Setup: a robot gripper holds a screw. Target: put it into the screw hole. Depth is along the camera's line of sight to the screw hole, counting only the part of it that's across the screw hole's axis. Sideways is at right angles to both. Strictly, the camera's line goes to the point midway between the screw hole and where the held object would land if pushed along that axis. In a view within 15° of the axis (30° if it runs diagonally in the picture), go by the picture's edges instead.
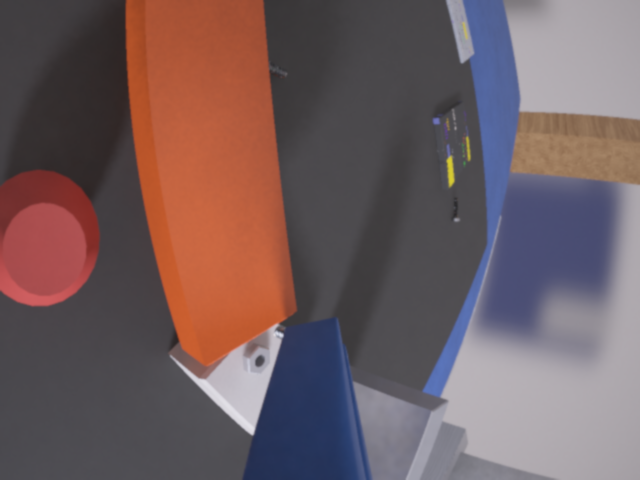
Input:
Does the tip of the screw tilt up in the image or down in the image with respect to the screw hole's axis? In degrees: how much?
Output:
0 degrees

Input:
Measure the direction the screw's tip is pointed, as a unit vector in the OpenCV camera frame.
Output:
[-0.77, -0.13, 0.62]

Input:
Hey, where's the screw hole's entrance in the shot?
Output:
[260, 361]

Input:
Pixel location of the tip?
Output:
[278, 331]

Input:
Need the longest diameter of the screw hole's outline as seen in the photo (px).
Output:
14

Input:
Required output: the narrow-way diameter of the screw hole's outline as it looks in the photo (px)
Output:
9

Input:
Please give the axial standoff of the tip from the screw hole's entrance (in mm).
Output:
2.0

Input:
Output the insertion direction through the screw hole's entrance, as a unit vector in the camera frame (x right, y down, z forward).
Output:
[-0.77, -0.12, 0.62]

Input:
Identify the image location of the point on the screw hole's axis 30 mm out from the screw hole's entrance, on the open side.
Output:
[339, 400]

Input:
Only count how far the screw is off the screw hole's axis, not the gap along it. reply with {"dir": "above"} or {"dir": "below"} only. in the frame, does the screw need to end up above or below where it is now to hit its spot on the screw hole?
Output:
{"dir": "below"}

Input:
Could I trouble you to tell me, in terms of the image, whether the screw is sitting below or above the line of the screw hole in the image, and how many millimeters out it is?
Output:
Above, 10.8 mm

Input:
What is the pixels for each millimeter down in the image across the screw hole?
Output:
3.2

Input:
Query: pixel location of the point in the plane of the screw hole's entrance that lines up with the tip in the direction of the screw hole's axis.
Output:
[273, 329]
